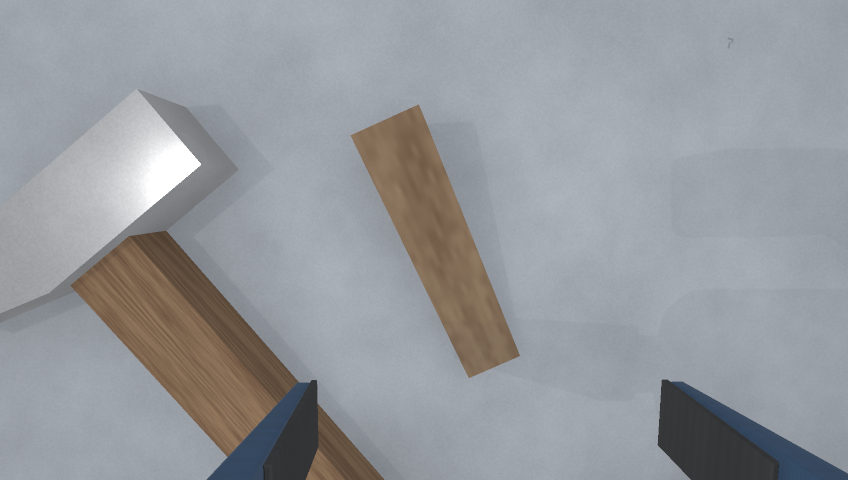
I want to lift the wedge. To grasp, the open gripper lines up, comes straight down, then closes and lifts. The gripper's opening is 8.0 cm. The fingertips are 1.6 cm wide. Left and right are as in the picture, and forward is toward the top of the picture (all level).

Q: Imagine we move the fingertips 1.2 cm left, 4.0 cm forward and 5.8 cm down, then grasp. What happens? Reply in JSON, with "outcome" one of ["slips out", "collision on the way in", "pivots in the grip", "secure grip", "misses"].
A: {"outcome": "secure grip"}

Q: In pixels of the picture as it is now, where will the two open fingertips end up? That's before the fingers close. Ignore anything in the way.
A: (317, 224) and (543, 224)

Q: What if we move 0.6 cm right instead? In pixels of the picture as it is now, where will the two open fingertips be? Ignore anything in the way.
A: (343, 412) and (682, 410)

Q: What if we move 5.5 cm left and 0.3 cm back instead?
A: (77, 426) and (423, 424)

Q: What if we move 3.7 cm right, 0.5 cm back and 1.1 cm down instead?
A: (471, 411) and (776, 410)

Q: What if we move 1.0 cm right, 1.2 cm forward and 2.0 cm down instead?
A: (367, 336) and (655, 336)
